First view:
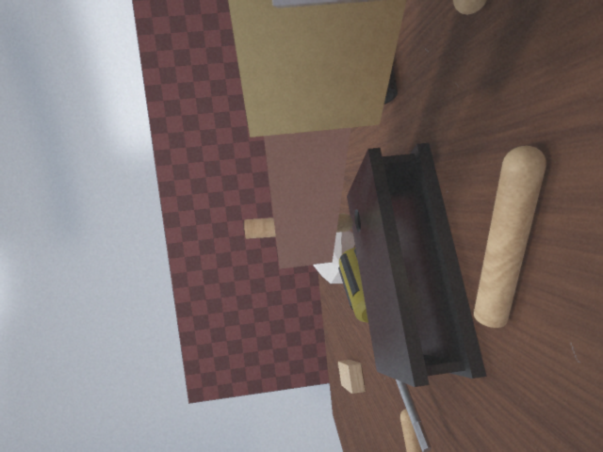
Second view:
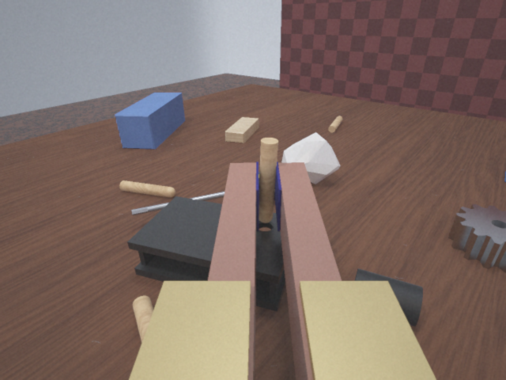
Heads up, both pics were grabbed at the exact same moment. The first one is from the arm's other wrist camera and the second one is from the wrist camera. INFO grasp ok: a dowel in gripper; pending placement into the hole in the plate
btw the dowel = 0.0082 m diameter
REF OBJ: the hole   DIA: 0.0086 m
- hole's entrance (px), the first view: (357, 220)
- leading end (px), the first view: (352, 222)
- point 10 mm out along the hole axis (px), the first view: (335, 223)
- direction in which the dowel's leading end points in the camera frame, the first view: [1.00, -0.07, 0.07]
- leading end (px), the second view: (265, 221)
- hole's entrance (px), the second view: (264, 225)
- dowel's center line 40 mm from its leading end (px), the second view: (268, 154)
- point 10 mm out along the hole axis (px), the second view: (264, 210)
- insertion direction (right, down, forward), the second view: [0.02, 0.87, 0.49]
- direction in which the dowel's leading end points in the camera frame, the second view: [-0.03, 0.86, 0.51]
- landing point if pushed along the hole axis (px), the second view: (265, 224)
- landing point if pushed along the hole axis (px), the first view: (357, 221)

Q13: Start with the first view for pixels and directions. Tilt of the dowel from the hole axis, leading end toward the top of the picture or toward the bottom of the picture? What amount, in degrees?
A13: down, 3°

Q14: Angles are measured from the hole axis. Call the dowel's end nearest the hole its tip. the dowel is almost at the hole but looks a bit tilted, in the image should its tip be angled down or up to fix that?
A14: its tip should be angled up.

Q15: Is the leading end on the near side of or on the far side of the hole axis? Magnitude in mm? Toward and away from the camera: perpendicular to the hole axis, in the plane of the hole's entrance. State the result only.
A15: far side, 1 mm
